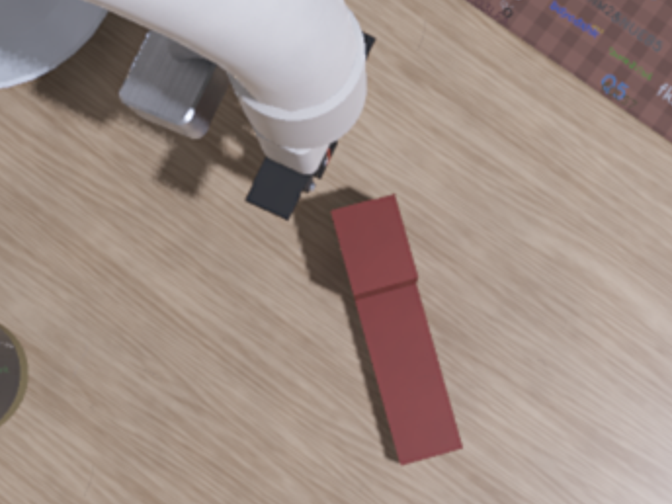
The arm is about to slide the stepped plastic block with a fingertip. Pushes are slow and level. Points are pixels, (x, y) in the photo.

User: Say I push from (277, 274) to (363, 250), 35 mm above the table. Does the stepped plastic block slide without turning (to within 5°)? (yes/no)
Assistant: no
